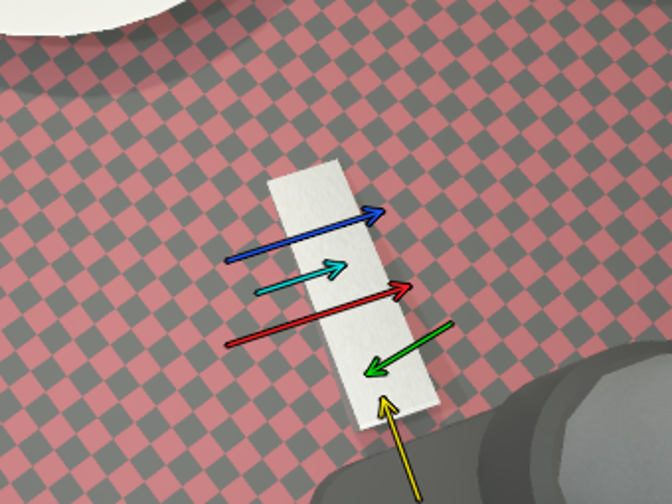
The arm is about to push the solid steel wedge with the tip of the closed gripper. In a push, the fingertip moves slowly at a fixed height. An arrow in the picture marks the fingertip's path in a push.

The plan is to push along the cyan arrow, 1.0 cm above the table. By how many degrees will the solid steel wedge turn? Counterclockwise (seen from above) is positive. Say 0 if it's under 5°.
-22
